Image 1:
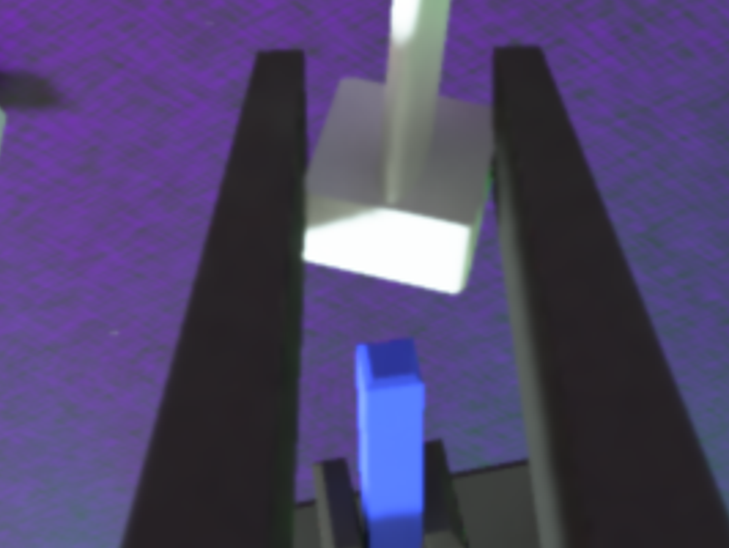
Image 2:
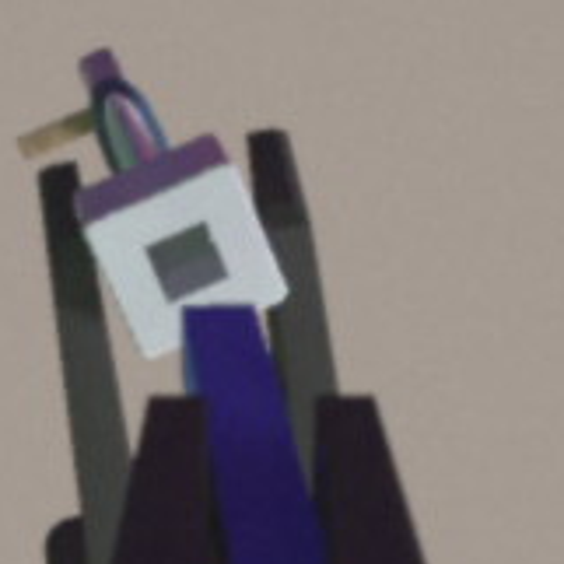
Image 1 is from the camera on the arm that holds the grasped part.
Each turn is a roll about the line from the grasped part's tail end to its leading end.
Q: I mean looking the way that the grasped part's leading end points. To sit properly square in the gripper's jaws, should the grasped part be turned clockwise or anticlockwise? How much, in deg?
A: 13.7° anticlockwise

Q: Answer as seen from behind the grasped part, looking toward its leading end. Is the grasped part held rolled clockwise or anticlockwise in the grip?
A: Clockwise

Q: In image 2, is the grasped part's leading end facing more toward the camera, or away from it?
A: Toward

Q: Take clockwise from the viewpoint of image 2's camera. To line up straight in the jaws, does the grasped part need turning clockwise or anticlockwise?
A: Clockwise
